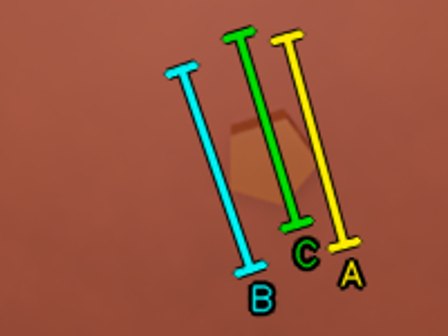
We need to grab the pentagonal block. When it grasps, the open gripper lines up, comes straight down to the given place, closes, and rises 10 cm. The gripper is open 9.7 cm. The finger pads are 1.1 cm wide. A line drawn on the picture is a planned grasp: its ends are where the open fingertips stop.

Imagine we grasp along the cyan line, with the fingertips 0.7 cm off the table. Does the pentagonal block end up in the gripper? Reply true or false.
false
